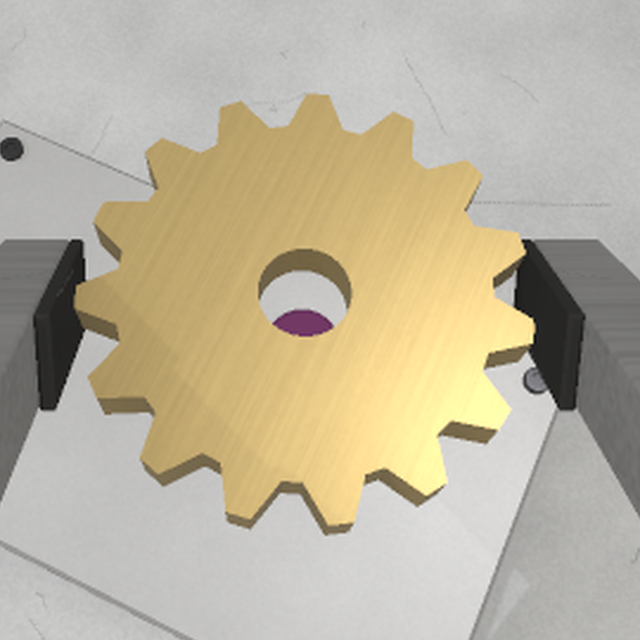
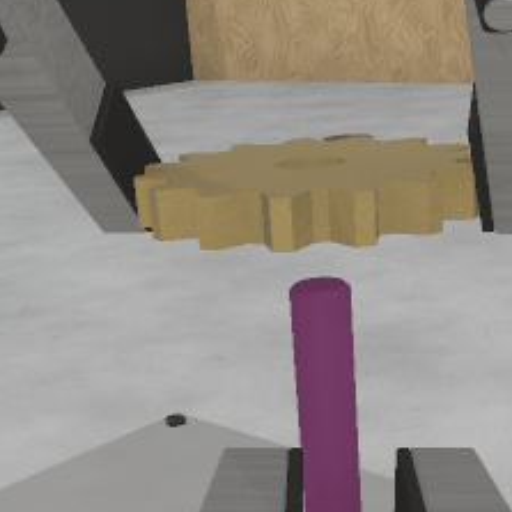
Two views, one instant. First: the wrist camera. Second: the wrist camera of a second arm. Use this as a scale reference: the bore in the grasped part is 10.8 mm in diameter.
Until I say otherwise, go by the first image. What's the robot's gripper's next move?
It's lined up and straight, so slide it straight on.

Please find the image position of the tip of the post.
[302, 342]

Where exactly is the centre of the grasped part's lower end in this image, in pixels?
[302, 312]

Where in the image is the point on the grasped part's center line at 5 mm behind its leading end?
[304, 298]

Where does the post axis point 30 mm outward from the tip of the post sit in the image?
[312, 253]

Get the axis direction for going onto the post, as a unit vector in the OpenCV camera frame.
[0.00, 0.40, 0.92]

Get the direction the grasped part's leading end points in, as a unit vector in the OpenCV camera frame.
[-0.01, 0.40, 0.92]

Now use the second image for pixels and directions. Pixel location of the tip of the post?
[319, 283]

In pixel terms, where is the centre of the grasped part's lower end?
[312, 210]

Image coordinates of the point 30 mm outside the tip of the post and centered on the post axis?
[307, 83]

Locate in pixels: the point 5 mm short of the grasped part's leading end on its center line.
[310, 176]

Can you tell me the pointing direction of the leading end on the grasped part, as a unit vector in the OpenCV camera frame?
[0.06, 0.91, 0.41]

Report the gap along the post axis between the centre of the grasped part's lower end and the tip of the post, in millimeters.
11.6 mm

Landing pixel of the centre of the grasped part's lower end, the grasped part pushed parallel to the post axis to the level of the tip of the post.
[316, 283]

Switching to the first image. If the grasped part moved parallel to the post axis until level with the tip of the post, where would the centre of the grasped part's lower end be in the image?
[299, 342]
